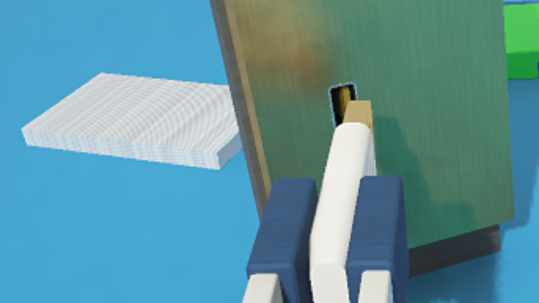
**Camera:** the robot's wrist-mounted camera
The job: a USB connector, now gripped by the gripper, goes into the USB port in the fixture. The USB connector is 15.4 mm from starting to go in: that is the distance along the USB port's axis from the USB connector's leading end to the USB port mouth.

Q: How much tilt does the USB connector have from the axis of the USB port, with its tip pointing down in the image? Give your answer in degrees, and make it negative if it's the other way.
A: -1

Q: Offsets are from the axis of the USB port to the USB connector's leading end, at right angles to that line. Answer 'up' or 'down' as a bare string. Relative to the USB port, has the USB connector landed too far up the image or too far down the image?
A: up

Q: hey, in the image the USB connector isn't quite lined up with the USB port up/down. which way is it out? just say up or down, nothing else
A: up

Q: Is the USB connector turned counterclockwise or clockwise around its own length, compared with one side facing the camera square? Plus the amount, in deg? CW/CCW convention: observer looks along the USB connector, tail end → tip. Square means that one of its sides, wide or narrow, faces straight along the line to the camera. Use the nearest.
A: 14 degrees counterclockwise

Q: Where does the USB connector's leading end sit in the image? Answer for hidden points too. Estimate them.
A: (361, 126)

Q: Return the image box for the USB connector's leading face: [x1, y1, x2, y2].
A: [347, 99, 375, 153]

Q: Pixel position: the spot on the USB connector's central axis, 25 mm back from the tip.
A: (349, 193)

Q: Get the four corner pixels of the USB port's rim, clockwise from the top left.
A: (329, 88), (353, 83), (361, 135), (338, 141)

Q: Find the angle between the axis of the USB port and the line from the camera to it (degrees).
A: 29

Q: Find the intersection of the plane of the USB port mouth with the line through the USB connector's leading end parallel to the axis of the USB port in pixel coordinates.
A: (342, 95)
